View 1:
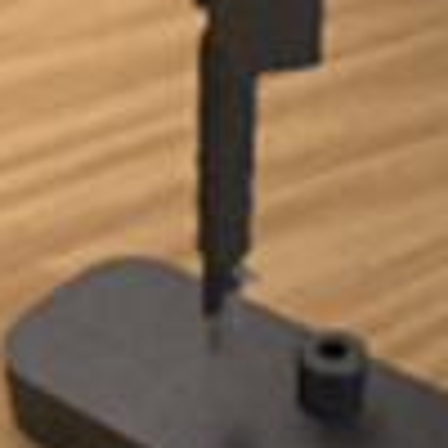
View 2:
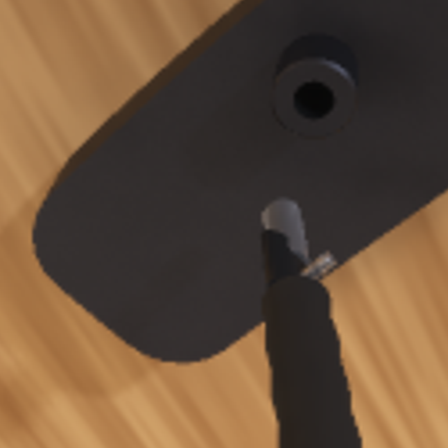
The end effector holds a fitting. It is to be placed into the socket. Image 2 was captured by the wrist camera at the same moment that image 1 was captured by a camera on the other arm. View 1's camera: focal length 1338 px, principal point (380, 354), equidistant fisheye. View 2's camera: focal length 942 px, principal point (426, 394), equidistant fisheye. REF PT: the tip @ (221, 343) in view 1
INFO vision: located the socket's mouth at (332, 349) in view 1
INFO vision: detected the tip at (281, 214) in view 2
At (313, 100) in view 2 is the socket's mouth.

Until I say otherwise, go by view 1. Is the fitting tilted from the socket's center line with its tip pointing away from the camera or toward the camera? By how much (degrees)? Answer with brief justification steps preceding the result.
If it were straight, the fitting would be seen about 50° from end-on
It's seen about 42° from end-on
Its tail end leans 50 - 42 = 8° toward the camera, so its tip points away from the camera
Final answer: 8° away

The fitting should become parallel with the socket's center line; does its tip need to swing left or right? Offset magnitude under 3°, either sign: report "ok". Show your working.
Tip at (221, 343)
30 mm back along its center line: (225, 180)
If it were straight, that would be at (219, 159)
The difference has a component of 7.6 px right
At about 8.08 px/mm, that's 7.6 / 8.08 = 0.9 mm
Its tail end leans asin(0.9 / 30) = 2° that way, so its tip points left
Final answer: ok
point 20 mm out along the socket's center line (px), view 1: (338, 231)
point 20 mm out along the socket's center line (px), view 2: (304, 181)
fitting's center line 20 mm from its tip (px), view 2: (296, 309)
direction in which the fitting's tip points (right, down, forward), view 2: [-0.20, -0.65, 0.74]
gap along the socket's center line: 0.5 mm
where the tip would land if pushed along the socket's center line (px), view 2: (282, 212)
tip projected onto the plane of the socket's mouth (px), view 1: (221, 346)
